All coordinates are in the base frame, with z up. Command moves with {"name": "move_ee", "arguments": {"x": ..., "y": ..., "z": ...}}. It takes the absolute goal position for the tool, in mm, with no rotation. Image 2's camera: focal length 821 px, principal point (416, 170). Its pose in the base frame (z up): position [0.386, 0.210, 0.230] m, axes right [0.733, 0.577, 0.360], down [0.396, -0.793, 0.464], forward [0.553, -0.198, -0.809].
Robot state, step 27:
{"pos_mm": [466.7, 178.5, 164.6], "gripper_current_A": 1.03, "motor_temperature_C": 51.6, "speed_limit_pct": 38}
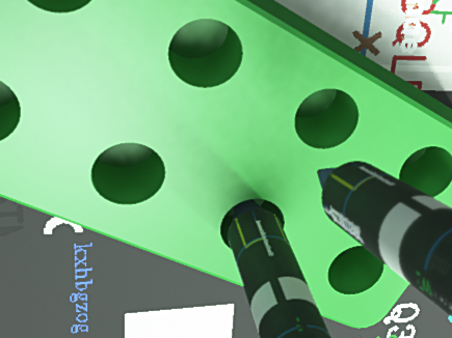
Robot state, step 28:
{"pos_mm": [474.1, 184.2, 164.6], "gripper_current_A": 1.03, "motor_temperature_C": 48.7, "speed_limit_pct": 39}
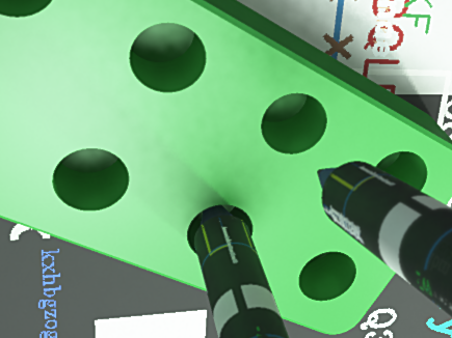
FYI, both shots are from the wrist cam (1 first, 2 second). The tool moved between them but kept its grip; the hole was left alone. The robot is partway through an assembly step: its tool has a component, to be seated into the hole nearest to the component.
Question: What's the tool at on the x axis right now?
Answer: 474.1
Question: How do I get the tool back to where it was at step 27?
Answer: {"name": "move_ee", "arguments": {"x": 466.7, "y": 178.5, "z": 164.6}}
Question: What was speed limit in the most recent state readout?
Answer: 39%
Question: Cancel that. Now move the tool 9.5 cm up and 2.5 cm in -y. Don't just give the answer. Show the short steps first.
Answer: Now at [474.1, 184.2, 164.6]
Move by [0.0, -25.0, 95.0]
x: 474.1 + 0.0 = 474.1
y: 184.2 - 25.0 = 159.2
z: 164.6 + 95.0 = 259.6
Answer: {"name": "move_ee", "arguments": {"x": 474.1, "y": 159.2, "z": 259.6}}
